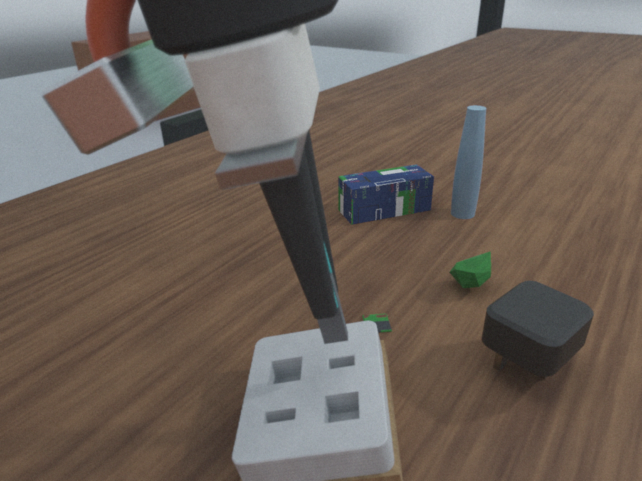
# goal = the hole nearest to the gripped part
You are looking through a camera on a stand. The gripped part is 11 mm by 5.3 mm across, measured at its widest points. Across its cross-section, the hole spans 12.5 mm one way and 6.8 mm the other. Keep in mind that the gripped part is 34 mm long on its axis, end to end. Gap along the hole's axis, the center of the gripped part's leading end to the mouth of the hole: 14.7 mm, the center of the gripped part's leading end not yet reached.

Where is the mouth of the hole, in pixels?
(341, 361)
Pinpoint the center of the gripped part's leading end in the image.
(336, 339)
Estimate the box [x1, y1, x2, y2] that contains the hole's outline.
[328, 354, 354, 368]
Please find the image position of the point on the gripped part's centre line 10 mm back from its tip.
(331, 322)
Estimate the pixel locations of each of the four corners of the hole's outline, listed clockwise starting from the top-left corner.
(328, 358), (354, 354), (354, 364), (328, 368)
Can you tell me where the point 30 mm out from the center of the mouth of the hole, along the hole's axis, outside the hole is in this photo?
(327, 311)
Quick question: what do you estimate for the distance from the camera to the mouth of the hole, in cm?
24.3 cm
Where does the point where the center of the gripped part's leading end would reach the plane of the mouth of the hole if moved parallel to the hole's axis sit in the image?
(343, 362)
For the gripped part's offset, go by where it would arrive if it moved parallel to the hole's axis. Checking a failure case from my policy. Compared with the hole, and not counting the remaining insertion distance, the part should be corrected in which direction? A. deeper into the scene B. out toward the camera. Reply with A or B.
A
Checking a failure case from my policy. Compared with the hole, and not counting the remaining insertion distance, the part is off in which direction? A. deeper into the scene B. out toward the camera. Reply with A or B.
B
